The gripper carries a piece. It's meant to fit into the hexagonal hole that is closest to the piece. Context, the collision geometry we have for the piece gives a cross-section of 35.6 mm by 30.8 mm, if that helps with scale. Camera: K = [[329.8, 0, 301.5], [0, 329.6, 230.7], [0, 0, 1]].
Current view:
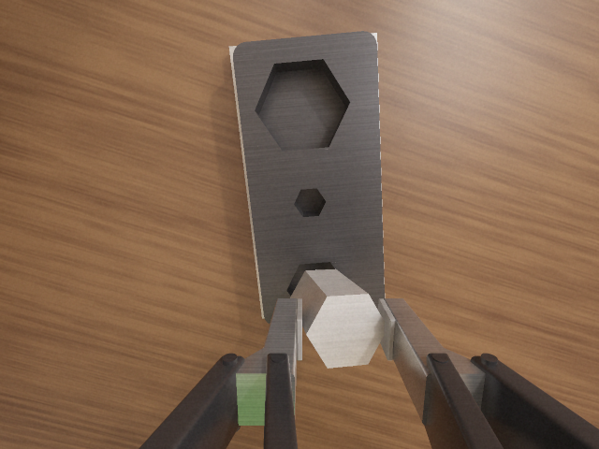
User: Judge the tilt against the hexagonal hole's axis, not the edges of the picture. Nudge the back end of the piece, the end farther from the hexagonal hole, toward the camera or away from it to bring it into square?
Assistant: Away from it
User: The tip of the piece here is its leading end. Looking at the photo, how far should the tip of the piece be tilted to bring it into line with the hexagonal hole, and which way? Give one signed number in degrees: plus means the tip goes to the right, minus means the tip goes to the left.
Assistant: 11°
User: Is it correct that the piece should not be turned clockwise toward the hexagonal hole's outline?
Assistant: Yes
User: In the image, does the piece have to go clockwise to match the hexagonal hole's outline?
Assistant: No.
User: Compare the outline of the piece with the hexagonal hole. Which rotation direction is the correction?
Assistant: Counterclockwise
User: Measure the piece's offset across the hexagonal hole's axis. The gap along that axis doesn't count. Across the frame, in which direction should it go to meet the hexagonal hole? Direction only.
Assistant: left
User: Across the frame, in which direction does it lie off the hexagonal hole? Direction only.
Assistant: right
